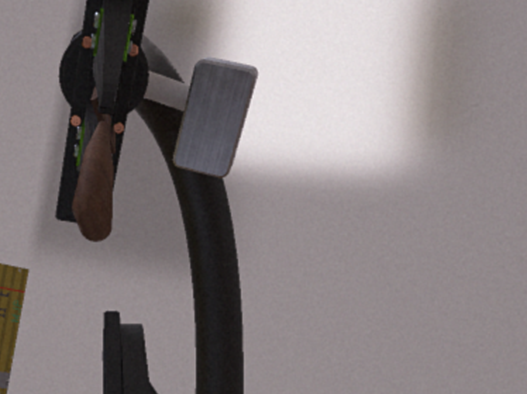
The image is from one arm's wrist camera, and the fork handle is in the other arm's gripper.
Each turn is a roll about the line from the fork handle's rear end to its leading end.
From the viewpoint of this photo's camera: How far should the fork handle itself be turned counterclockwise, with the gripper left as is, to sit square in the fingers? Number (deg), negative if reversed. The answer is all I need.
-29.0
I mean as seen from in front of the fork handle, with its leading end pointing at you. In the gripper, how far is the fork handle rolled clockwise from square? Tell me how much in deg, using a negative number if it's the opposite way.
-29.0
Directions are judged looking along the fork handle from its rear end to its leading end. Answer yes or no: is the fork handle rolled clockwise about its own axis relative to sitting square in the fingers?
Yes
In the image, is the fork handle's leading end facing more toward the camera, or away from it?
Toward
